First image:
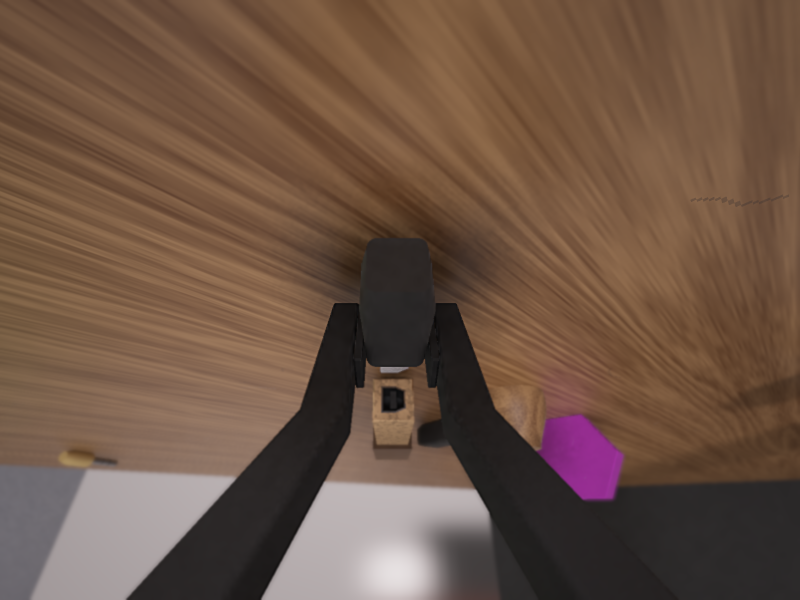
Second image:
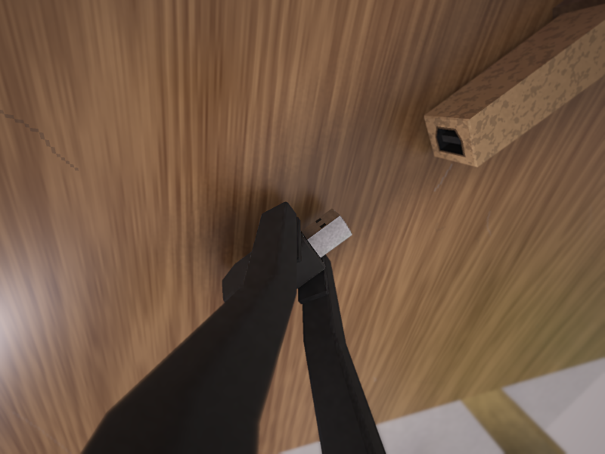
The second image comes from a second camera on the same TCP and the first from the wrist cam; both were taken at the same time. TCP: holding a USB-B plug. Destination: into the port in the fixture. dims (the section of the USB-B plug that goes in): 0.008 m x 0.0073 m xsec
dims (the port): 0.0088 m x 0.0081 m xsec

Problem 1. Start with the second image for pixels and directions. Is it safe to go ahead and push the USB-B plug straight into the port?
Yes. It's lined up and straight, so slide it straight in.
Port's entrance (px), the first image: [393, 399]
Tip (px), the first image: [394, 358]
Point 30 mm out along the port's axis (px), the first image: [394, 370]
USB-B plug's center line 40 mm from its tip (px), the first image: [397, 266]
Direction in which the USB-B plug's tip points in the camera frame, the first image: [0.00, 0.53, 0.85]
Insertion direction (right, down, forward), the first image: [0.00, 0.53, 0.85]
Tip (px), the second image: [341, 220]
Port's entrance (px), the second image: [448, 141]
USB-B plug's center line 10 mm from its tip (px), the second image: [314, 239]
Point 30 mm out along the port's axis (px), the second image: [366, 201]
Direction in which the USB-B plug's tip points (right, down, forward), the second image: [0.81, -0.59, -0.03]
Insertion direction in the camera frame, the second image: [0.80, -0.59, -0.03]
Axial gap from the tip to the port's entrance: 39.2 mm
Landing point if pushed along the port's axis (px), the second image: [448, 141]
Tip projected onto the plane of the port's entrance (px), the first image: [393, 399]
